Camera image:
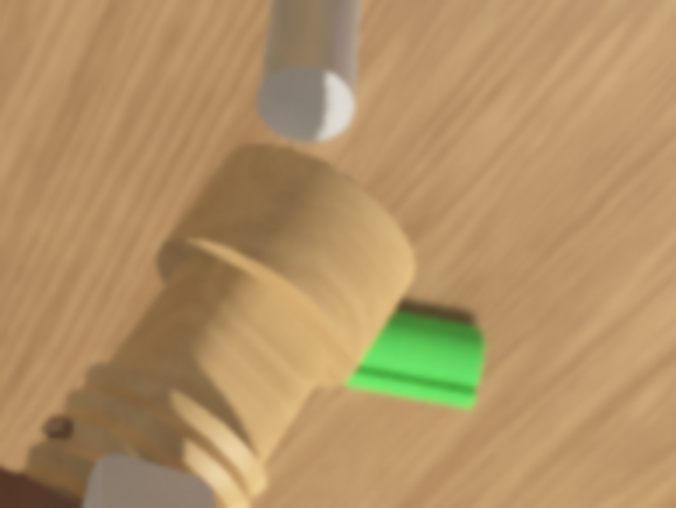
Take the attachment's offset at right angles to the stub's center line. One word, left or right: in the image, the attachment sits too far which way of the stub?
right

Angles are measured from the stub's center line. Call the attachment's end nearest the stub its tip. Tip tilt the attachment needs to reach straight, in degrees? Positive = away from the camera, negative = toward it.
+15.3°

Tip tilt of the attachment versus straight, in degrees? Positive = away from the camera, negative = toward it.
-15.3°

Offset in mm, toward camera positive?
-1.3 mm

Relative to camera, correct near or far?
Near

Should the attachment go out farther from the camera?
No

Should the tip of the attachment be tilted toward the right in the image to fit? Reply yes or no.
no

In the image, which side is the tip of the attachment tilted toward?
Right
